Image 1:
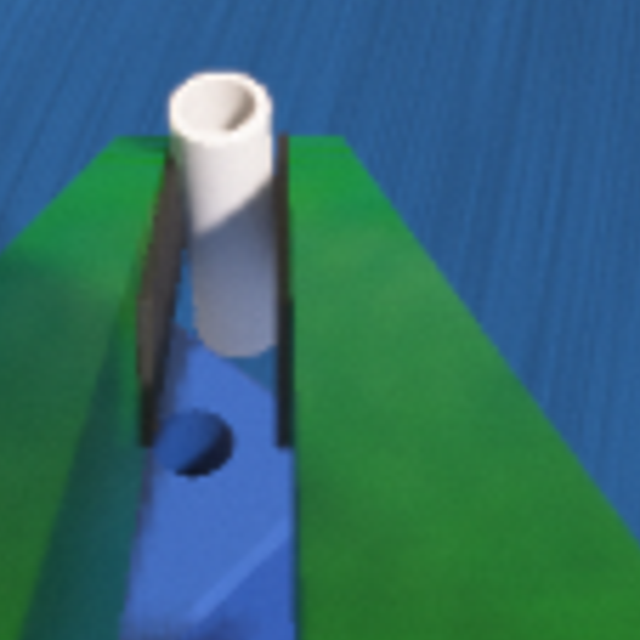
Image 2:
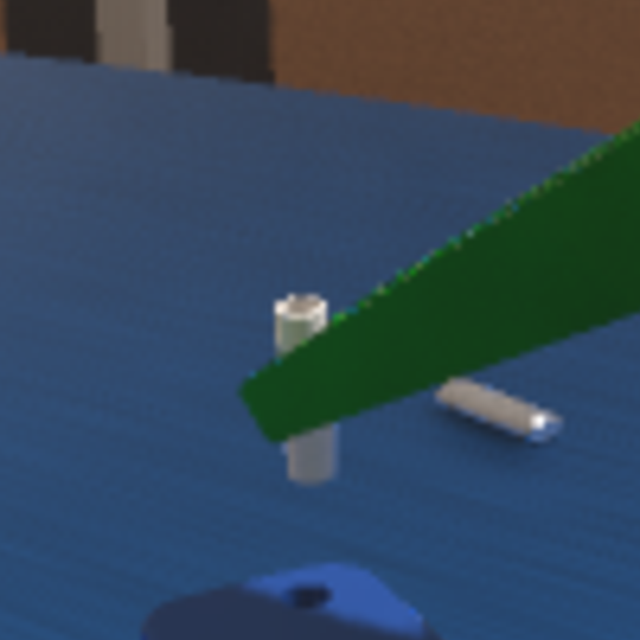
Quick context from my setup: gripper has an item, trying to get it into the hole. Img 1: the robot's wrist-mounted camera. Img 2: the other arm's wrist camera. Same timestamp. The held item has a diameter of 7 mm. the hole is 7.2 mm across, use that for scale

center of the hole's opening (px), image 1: [193, 442]
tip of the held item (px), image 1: [240, 322]
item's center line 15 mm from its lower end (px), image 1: [227, 198]
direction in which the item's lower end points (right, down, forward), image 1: [0.05, 0.79, 0.62]
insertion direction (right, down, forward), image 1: [0.00, 0.78, 0.62]
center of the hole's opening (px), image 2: [306, 595]
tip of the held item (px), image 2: [312, 471]
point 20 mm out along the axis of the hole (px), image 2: [299, 466]
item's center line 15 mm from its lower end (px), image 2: [305, 373]
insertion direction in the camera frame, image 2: [0.03, 0.90, 0.43]
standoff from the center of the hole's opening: 17 mm
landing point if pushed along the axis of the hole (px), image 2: [318, 582]
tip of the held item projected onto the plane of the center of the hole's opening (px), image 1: [243, 441]
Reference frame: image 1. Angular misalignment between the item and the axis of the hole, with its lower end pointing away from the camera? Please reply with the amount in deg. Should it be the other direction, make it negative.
-0.5
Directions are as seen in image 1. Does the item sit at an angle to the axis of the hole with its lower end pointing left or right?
right
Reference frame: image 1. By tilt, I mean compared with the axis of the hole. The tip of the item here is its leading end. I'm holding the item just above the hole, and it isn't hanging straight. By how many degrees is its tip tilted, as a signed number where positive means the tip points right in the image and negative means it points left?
2.7°
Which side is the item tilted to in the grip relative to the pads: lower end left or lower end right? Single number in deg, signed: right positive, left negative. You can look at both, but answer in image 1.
2.7
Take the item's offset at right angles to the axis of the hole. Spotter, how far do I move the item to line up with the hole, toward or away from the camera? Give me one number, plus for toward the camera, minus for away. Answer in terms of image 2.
+4 mm
